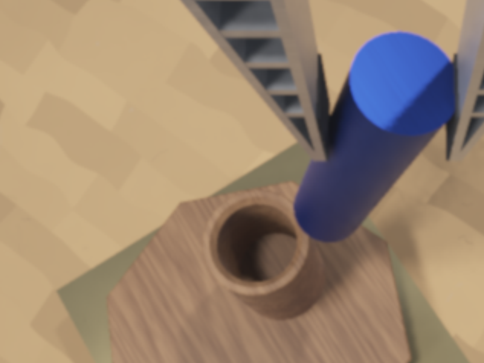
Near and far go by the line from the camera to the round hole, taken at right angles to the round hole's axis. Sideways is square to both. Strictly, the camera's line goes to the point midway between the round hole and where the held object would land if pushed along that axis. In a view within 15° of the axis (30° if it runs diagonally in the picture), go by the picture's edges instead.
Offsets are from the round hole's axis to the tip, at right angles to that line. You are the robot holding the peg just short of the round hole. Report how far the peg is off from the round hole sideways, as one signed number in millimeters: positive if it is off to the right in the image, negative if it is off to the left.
+26.1 mm
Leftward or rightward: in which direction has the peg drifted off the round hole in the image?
Rightward
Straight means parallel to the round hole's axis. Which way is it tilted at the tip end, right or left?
left
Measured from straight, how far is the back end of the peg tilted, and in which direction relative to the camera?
6°, toward the camera
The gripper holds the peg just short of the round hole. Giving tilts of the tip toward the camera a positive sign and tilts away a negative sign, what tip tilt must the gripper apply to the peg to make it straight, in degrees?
+6°
